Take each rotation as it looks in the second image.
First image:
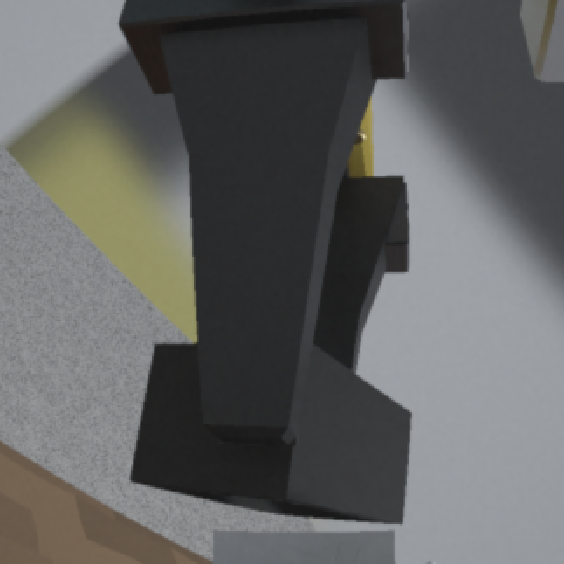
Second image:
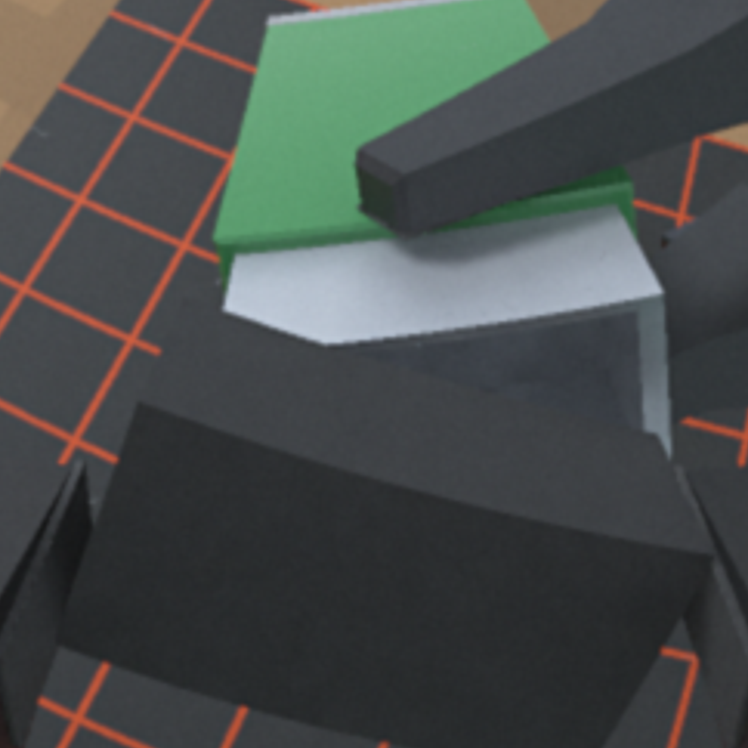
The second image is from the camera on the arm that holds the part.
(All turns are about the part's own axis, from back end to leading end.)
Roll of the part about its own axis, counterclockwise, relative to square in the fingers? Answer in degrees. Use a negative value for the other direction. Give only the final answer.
-19

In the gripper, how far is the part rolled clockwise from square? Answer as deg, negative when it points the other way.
+19
